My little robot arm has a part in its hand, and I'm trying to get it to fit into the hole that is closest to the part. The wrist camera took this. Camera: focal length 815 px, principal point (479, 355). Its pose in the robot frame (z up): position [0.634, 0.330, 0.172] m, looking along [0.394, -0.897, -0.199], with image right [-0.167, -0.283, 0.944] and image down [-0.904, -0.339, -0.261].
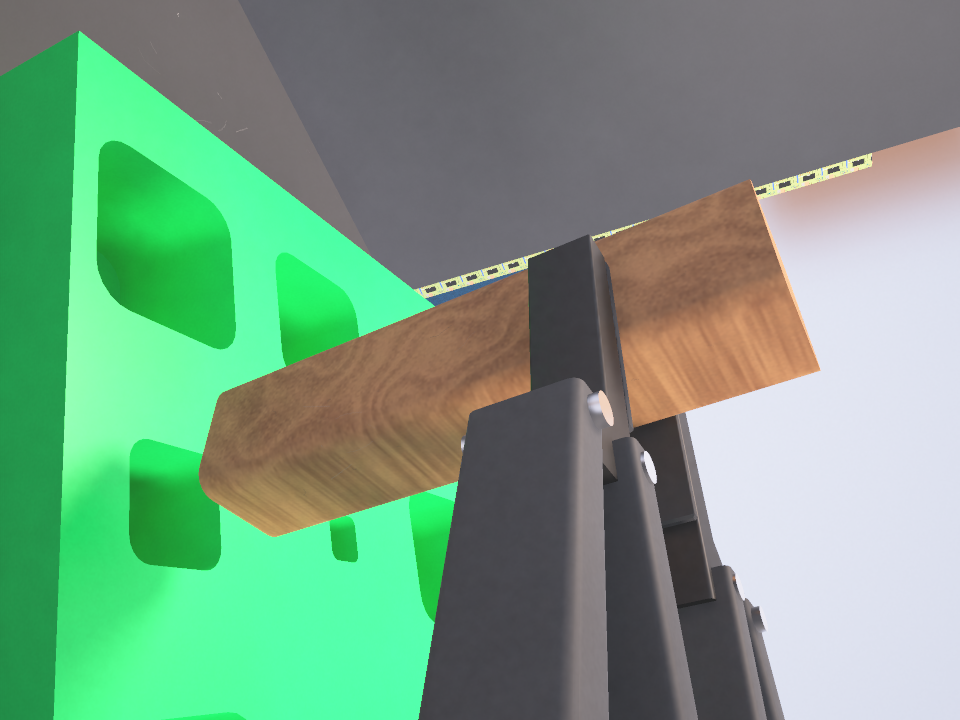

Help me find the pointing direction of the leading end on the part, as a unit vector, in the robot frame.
[0.00, -0.20, -0.98]
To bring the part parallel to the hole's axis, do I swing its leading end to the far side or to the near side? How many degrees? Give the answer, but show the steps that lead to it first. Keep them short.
Leading end at (252, 463)
50 mm back along its center line: (436, 398)
If it were straight, that would be at (444, 401)
The difference has a component of 5.6 px to the near side
At about 1.81 px/mm, that's 5.6 / 1.81 = 3.1 mm
Its back end leans asin(3.1 / 50) = 4° that way, so its leading end points to the far side
Answer: Near side, 4 degrees
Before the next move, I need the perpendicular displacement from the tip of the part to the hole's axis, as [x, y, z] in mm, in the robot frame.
[-2.9, -3.6, 0.5]
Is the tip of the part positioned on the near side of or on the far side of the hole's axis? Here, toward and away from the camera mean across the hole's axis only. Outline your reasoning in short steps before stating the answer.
Leading end at (252, 463), hole at (177, 505)
Gap along the axis ≈ 25.5 mm
Pushed straight in, it lands at (166, 491)
Its miss has a component of 6.9 px to the near side
Scale that way ≈ 2.94 px/mm
Offset = 6.9 / 2.94 = 2.3 mm
Answer: Near side
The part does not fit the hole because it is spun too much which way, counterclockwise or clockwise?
clockwise
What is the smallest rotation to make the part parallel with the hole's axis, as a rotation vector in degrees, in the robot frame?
[4, 0, 0]
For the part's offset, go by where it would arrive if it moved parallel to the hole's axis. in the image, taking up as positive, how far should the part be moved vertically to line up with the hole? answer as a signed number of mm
-4.1 mm
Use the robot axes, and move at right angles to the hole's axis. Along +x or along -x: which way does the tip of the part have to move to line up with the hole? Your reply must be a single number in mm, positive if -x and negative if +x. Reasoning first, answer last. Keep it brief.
Move toward the bottom of the picture ≈ 4.1 mm, along [-0.93, -0.36, 0.05]
Move to the far side ≈ 2.3 mm, along [0.37, -0.92, 0.13]
x: 4.1 × -0.93 + 2.3 × 0.37 = -3.0 mm
Answer: +3.0
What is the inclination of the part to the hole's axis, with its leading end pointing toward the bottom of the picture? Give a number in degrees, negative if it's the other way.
+1
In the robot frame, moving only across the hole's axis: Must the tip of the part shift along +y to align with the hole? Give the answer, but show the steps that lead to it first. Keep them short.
Move toward the bottom of the picture ≈ 4.1 mm, along [-0.93, -0.36, 0.05]
Move to the far side ≈ 2.3 mm, along [0.37, -0.92, 0.13]
y: 4.1 × -0.36 + 2.3 × -0.92 = -3.6 mm
Answer: No
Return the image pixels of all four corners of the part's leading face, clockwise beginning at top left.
(221, 382), (300, 442), (282, 544), (193, 488)
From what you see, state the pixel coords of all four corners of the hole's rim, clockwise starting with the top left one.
(129, 433), (217, 458), (222, 572), (129, 562)
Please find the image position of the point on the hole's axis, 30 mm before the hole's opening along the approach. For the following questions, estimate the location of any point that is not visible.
(278, 473)
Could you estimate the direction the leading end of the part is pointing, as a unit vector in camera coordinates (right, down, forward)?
[-0.87, 0.32, 0.38]
